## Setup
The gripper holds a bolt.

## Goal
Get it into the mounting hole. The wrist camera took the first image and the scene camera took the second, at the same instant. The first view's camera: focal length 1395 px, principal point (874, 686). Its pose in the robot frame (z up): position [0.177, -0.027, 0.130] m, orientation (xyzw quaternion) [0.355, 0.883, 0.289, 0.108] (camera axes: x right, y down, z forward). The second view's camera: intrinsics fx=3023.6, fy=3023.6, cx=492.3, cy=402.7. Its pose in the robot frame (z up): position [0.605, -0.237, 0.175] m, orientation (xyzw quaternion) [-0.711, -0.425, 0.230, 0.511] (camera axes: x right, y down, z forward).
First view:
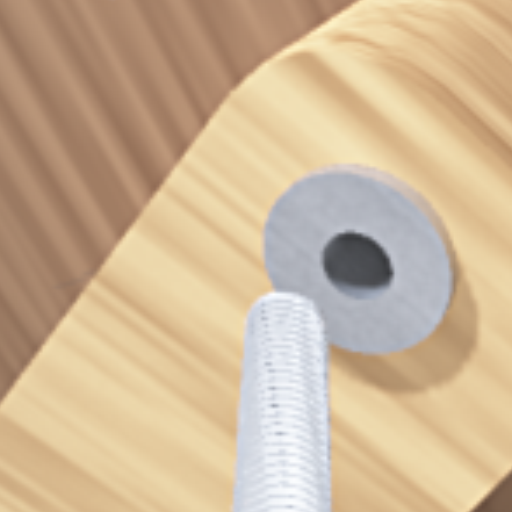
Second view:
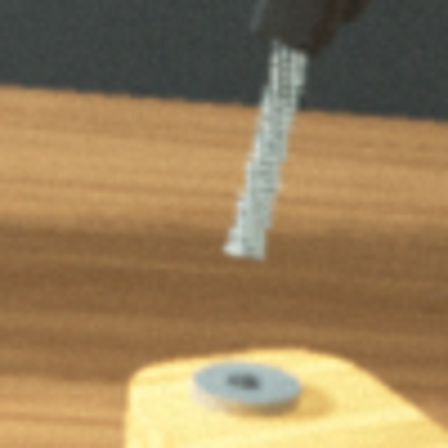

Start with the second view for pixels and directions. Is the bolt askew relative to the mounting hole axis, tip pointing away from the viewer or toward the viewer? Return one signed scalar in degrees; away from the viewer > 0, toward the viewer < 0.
-15
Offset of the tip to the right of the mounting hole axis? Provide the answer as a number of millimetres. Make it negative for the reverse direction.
-2
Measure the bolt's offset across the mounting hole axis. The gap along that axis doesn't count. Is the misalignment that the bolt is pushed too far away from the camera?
Yes
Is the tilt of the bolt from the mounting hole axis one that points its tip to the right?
no
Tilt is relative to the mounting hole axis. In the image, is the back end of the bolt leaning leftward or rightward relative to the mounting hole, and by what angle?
Rightward, 8°
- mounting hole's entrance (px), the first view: (357, 266)
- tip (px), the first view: (287, 326)
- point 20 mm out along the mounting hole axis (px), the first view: (284, 353)
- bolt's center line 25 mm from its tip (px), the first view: (283, 494)
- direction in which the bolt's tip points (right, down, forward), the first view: [-0.29, -0.62, 0.72]
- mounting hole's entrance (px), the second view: (246, 381)
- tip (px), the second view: (244, 255)
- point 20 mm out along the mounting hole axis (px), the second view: (257, 256)
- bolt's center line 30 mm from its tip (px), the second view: (290, 56)
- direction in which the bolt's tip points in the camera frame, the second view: [-0.24, 0.97, 0.11]
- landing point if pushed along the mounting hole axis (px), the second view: (234, 377)
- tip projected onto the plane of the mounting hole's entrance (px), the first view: (359, 243)
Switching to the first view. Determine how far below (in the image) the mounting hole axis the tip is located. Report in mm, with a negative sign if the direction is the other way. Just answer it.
-2
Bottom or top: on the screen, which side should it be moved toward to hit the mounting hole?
bottom
